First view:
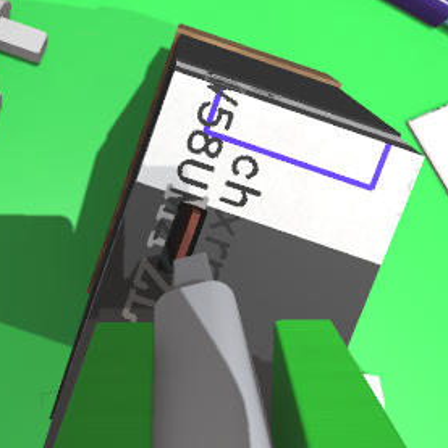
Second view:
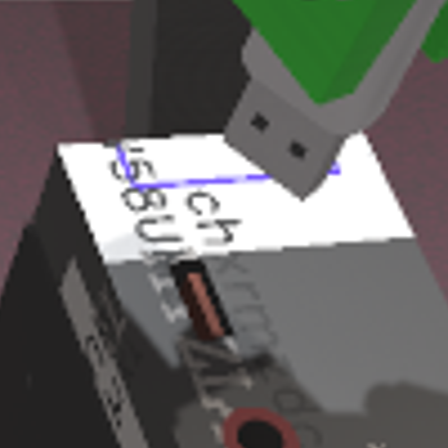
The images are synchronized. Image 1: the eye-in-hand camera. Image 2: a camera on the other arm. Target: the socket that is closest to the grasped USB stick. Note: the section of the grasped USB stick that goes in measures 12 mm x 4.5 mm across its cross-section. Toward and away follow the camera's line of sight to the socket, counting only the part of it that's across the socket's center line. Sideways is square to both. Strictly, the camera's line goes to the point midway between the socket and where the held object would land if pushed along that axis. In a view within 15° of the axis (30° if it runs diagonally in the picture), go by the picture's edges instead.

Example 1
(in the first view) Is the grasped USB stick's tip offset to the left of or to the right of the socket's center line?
Right
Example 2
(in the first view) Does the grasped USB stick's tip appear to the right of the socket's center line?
Yes
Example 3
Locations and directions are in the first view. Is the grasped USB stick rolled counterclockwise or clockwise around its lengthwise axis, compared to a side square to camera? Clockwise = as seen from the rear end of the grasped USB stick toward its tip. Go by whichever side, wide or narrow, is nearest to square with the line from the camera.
Counterclockwise
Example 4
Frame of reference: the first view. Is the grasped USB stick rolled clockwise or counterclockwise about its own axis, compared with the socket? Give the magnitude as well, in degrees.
Counterclockwise, 34°
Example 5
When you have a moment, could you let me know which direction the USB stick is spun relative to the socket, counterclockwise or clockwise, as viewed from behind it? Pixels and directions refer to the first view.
Counterclockwise
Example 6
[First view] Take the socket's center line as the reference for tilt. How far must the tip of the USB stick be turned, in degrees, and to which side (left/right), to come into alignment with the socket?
3 degrees, right
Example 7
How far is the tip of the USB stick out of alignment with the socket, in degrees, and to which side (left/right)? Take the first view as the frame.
3 degrees, left
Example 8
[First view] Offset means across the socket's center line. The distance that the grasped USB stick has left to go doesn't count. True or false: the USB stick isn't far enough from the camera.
True
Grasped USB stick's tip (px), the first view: (200, 296)
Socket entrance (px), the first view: (181, 239)
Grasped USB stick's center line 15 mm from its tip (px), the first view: (208, 361)
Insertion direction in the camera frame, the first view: [0.04, -0.12, 0.99]
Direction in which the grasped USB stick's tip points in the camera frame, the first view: [0.00, -0.13, 0.99]
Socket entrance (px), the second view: (200, 299)
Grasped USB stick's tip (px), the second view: (271, 163)
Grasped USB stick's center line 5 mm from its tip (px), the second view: (287, 132)
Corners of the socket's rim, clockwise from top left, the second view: (165, 262), (202, 258), (236, 337), (198, 341)
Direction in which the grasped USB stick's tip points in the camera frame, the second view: [-0.22, 0.55, 0.80]
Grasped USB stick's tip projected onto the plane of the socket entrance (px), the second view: (214, 287)
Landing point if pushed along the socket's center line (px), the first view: (199, 235)
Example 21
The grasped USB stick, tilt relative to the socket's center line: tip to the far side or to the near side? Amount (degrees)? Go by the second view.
Near side, 2°
